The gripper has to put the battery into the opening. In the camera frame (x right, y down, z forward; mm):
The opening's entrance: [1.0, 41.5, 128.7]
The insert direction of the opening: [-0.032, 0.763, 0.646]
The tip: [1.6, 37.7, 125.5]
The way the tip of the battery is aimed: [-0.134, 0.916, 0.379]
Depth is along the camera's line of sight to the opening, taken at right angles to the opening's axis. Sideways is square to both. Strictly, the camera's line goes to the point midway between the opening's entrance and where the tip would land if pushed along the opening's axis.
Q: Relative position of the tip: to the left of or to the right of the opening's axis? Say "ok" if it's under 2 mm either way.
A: ok
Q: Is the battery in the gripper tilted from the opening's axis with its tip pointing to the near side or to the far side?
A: Near side
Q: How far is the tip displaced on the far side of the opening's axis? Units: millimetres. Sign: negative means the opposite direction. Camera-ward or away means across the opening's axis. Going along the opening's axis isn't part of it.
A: 0.1
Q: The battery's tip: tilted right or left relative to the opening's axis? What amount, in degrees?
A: 5° left
